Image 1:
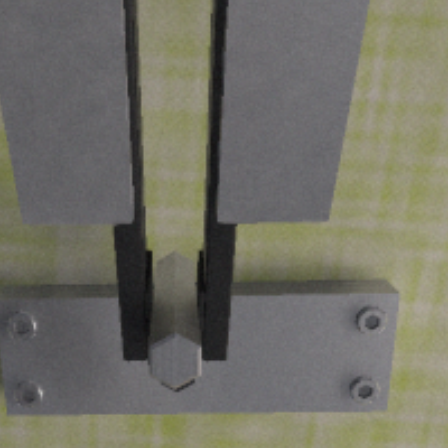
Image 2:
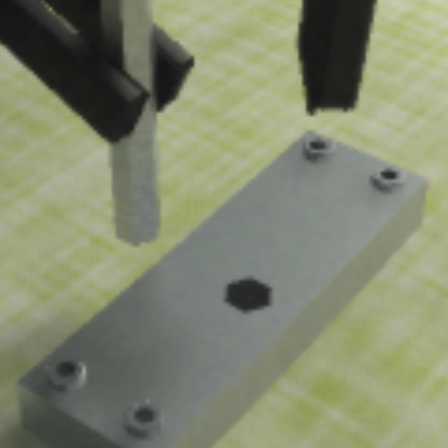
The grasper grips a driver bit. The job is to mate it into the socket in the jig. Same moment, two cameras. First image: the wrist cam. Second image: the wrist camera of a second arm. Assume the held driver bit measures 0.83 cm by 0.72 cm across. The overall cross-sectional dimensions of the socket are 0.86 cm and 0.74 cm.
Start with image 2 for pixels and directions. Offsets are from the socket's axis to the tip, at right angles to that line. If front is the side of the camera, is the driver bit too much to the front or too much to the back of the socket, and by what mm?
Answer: Too much to the back, 13.6 mm.
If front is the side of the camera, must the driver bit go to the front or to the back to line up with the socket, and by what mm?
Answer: To the front, 13.6 mm.
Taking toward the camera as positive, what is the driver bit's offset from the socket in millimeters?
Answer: -13.6 mm
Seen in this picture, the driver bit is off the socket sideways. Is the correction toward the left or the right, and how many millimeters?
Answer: Toward the right, 18.5 mm
